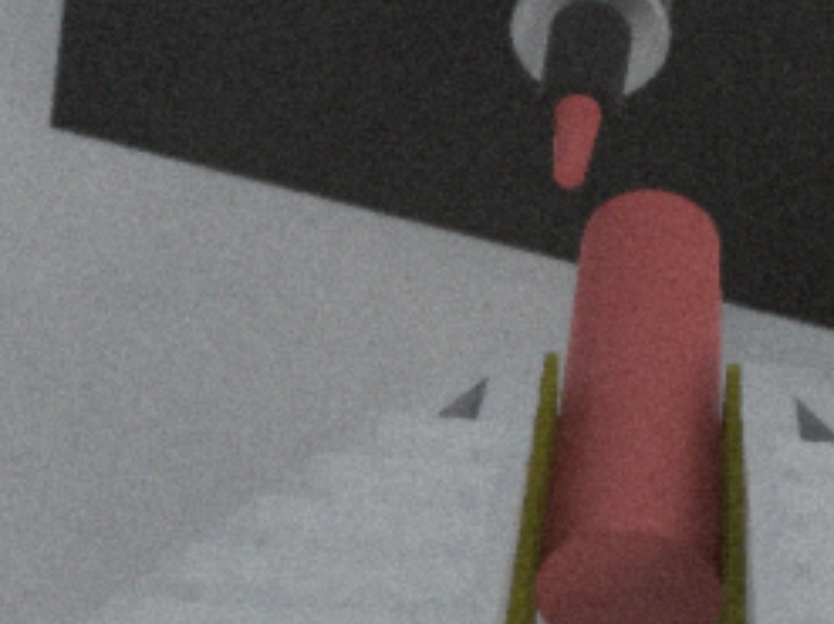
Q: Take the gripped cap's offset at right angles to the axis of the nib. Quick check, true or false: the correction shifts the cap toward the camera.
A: True

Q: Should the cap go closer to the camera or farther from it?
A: Closer

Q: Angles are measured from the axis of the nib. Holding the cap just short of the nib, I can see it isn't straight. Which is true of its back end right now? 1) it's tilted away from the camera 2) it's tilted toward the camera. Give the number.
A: 2

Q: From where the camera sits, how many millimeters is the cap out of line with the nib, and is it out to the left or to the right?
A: 7.2 mm, to the right
